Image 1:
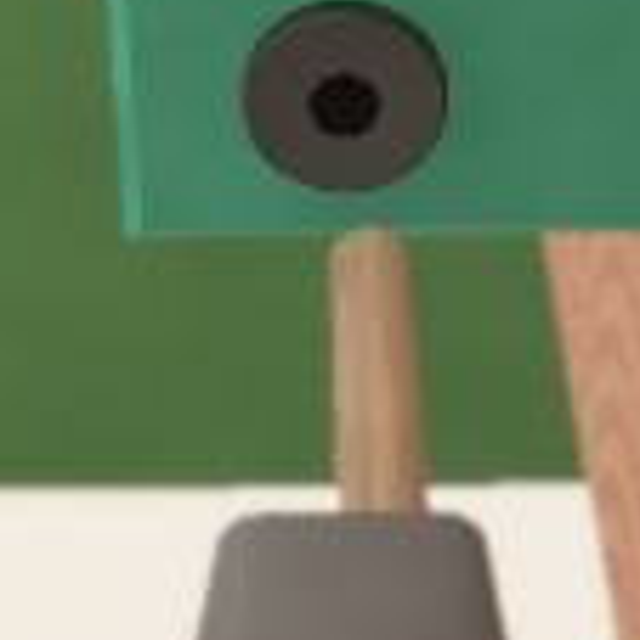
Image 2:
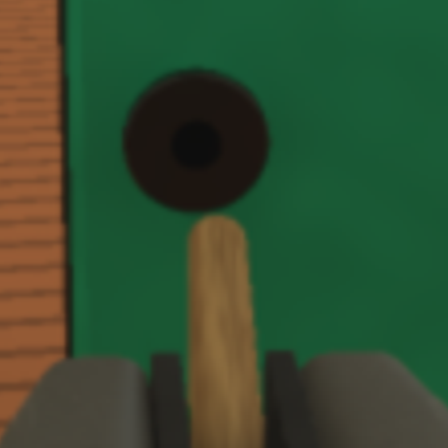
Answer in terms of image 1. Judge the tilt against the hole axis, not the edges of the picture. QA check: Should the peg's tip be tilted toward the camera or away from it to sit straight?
The tip should be tilted 3° away from the camera.
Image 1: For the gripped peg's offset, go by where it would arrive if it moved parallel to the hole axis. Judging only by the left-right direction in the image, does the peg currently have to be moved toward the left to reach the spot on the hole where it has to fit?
Yes
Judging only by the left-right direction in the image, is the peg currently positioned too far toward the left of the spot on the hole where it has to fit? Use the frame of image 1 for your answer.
No
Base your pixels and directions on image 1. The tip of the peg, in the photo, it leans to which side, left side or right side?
left
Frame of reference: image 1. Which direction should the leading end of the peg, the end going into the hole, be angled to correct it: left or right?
right
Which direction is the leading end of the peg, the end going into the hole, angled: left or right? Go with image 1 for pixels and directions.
left
